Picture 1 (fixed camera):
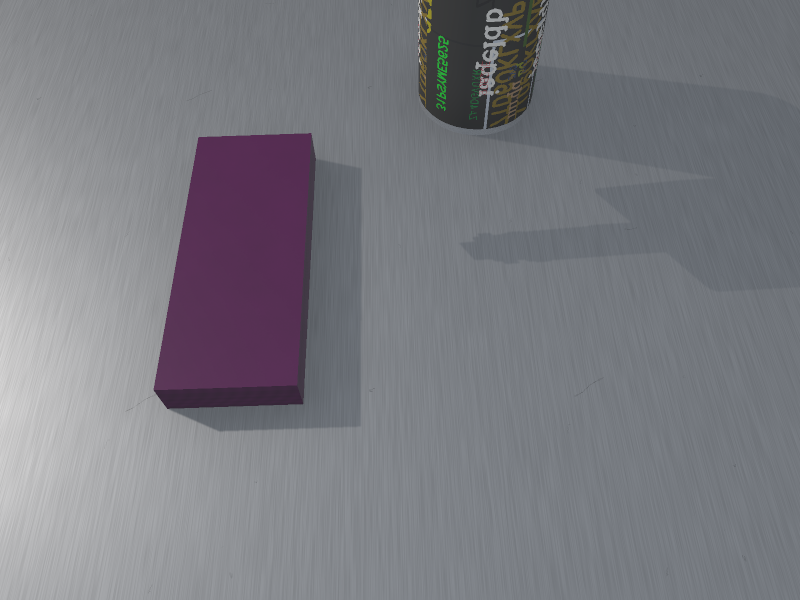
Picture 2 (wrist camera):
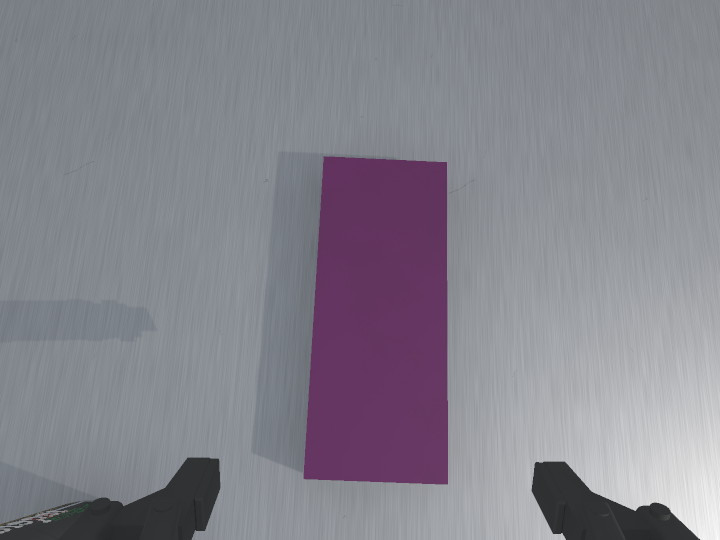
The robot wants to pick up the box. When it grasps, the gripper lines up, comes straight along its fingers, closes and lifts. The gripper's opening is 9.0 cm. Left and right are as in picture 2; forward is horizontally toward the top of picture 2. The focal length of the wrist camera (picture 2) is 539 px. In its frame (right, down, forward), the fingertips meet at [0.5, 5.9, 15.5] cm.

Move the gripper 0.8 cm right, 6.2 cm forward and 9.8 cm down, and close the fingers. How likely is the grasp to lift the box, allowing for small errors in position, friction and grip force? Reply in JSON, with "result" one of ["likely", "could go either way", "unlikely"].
{"result": "unlikely"}

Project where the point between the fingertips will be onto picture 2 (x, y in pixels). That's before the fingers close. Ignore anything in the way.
[381, 320]

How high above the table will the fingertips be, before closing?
2.5 cm

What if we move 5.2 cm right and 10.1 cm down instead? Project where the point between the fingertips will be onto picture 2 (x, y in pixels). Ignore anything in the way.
[475, 452]

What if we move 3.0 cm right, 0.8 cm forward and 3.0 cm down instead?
[458, 439]

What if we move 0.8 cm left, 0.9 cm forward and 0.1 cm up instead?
[348, 440]

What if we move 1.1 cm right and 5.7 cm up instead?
[452, 505]

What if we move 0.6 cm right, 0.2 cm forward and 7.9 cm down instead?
[380, 452]

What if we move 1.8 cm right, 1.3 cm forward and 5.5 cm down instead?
[413, 425]

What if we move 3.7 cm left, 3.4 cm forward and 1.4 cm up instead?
[247, 350]
